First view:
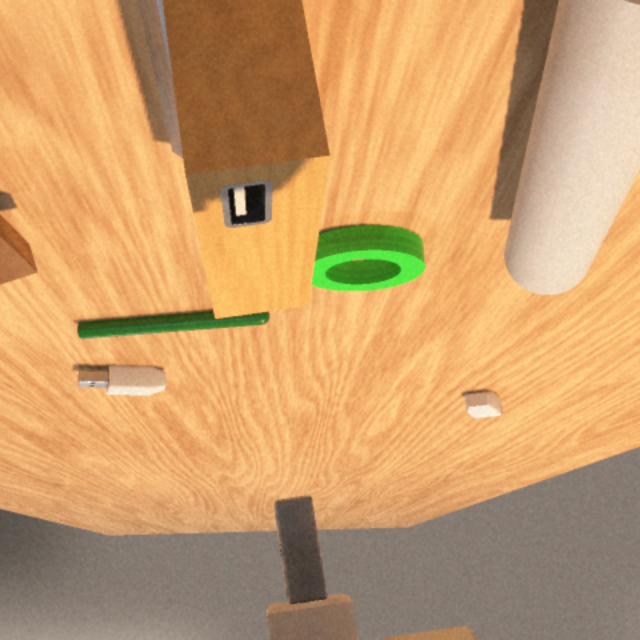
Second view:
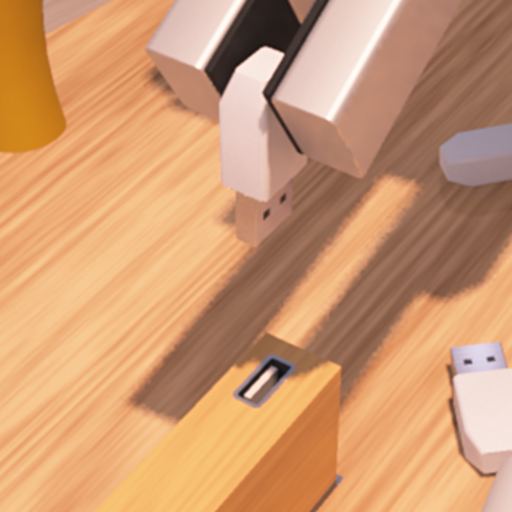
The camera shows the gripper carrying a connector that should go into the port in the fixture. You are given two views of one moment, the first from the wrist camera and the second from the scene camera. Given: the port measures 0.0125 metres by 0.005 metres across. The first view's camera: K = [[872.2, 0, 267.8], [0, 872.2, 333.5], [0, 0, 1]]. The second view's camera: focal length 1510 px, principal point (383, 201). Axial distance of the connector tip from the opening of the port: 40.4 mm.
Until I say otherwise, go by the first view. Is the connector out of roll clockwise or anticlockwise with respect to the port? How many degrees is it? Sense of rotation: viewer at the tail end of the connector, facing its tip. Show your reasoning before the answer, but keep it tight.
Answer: Across its tip, its midline runs from (273, 503) to (309, 498)
Matched to the port, that would run from (273, 503) to (309, 498)
So it's rolled about 0°
So: 0°

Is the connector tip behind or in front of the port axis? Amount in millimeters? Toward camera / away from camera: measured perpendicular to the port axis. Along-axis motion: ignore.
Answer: 0.0 mm

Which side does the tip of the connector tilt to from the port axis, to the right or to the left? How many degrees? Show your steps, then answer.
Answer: Tip at (291, 501)
10 mm back along its center line: (304, 583)
If it were straight, that would be at (304, 583)
The difference has a component of 0.0 px to the right
At about 8.19 px/mm, that's 0.0 / 8.19 = 0.0 mm
Its tail end leans asin(0.0 / 10) = 0° that way
So: 0°
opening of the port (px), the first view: (247, 205)
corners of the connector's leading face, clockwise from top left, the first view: (274, 499), (311, 494), (307, 502), (273, 507)
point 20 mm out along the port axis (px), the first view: (268, 344)
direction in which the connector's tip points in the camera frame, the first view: [-0.14, -0.95, 0.26]
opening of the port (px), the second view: (264, 381)
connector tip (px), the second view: (264, 226)
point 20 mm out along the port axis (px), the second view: (264, 307)
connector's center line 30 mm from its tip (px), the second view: (264, 91)
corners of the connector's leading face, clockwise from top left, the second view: (235, 239), (272, 204), (292, 212), (256, 248)
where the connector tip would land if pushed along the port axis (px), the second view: (264, 380)
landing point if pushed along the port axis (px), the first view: (247, 205)
